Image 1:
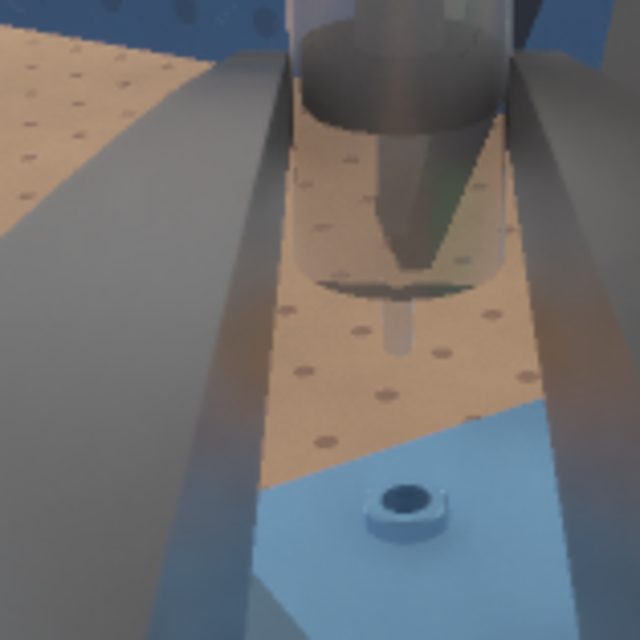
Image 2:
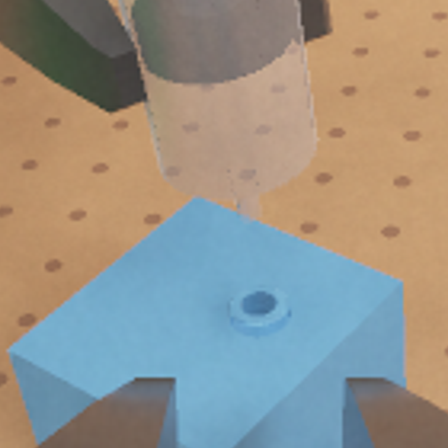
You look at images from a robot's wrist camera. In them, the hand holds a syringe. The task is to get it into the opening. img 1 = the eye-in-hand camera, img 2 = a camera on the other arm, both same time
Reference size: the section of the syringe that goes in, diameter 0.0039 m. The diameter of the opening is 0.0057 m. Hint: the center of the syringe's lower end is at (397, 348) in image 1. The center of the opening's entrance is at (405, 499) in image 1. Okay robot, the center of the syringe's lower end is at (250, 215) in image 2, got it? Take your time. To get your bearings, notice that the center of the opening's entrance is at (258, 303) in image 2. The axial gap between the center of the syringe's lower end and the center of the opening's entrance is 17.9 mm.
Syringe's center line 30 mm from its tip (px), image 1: (399, 85)
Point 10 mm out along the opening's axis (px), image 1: (402, 419)
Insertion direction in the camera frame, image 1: [0.05, 0.94, 0.33]
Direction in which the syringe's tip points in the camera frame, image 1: [0.00, 0.94, 0.35]
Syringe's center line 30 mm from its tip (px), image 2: (214, 30)
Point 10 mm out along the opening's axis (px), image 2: (252, 253)
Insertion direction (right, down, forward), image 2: [0.11, 0.69, 0.72]
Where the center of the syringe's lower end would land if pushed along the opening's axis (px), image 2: (262, 308)
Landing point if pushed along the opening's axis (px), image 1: (405, 492)

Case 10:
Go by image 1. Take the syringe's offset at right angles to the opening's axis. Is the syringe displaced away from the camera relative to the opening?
Yes

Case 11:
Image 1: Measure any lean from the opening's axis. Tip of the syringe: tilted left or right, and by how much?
Left by 3°

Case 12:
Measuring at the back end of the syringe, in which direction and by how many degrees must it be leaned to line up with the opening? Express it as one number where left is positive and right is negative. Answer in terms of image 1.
+3°

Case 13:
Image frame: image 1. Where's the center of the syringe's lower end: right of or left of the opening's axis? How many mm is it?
Left, 0.1 mm

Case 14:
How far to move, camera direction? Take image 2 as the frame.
1.2 mm away from the camera.

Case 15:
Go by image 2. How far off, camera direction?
1.2 mm too close to the camera.
